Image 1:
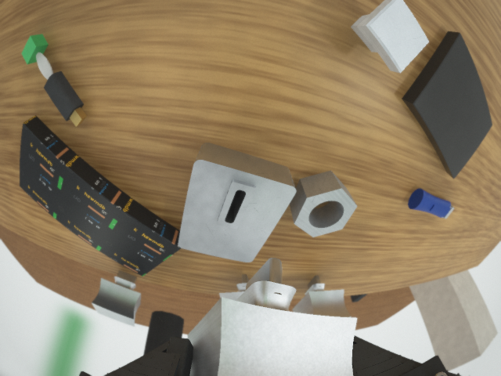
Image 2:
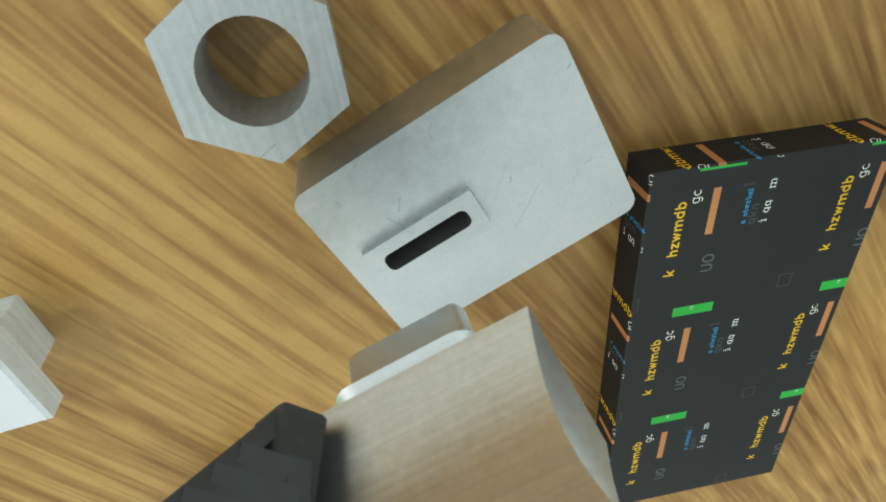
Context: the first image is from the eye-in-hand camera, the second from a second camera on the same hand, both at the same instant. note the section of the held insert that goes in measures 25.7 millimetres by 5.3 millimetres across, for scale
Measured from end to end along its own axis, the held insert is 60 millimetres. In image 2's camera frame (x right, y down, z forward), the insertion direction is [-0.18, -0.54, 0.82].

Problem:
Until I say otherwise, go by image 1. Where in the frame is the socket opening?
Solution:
(234, 207)

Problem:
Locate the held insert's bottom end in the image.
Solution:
(262, 273)

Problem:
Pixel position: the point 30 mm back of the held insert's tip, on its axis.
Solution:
(259, 343)

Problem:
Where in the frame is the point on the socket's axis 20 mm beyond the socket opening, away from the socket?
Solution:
(233, 234)

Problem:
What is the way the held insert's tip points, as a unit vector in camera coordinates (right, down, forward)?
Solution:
[0.07, -0.57, 0.82]

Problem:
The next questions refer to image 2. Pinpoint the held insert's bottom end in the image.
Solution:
(406, 336)

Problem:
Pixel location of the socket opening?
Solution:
(427, 240)

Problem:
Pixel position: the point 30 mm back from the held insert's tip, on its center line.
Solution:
(440, 469)

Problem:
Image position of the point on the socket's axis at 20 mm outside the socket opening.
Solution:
(441, 284)

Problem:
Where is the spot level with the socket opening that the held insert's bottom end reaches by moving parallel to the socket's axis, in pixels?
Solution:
(384, 224)

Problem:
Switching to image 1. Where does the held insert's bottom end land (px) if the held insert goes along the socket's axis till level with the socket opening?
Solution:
(257, 204)

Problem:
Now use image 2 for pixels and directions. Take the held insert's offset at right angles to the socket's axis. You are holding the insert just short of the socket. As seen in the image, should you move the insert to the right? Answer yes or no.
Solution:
Yes

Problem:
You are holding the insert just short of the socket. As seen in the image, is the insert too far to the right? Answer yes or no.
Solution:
No

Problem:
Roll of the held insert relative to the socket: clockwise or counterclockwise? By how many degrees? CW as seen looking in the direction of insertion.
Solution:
Clockwise, 4°

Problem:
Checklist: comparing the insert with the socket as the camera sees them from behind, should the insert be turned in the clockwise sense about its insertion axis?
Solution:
No

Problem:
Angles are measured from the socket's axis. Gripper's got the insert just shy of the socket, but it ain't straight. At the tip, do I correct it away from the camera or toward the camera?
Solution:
Away

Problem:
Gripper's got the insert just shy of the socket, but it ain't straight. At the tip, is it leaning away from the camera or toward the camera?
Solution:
Toward

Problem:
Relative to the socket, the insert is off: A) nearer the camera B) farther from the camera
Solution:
A

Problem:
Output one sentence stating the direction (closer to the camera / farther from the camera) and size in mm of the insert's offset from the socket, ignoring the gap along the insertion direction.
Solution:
The insert is 8 mm closer to the camera.

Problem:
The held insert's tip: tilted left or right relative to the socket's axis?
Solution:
Left

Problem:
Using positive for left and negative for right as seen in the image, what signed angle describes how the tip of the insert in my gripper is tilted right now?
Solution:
2°

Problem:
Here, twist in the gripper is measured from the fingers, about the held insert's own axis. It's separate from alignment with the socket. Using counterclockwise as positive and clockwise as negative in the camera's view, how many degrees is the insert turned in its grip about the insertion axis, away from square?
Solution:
-25°

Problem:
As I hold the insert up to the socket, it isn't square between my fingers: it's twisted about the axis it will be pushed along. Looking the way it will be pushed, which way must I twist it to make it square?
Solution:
Counterclockwise
